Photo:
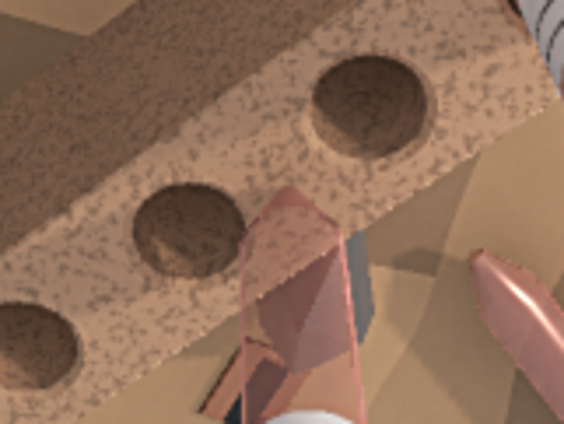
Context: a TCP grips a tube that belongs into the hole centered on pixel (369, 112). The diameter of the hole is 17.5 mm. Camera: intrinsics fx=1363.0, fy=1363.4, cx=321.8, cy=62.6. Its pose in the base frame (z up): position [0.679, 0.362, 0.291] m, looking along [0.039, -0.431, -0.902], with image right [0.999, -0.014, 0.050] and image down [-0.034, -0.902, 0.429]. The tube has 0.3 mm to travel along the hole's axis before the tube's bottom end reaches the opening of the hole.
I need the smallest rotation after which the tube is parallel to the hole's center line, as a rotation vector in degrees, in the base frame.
[-3, -1, 0]
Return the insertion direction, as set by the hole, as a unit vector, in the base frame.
[0.00, 0.00, -1.00]
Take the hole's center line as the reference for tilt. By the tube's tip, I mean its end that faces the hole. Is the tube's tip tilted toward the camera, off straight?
Yes.
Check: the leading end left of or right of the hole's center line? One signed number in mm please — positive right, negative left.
-13.4
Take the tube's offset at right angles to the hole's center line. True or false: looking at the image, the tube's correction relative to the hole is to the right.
True
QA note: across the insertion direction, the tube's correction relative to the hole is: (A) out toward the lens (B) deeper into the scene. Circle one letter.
A
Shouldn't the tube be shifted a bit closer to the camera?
Yes
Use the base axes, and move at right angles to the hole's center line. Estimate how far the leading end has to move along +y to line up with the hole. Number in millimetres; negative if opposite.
13.7
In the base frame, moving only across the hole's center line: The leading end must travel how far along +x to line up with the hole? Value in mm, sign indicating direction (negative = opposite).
12.3
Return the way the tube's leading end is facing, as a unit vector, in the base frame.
[-0.01, 0.06, -1.00]
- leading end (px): (288, 196)
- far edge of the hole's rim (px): (374, 163)
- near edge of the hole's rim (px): (364, 59)
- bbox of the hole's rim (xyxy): [310, 58, 428, 164]
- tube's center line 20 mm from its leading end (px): (293, 278)
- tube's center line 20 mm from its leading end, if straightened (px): (292, 271)
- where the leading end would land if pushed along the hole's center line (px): (288, 195)
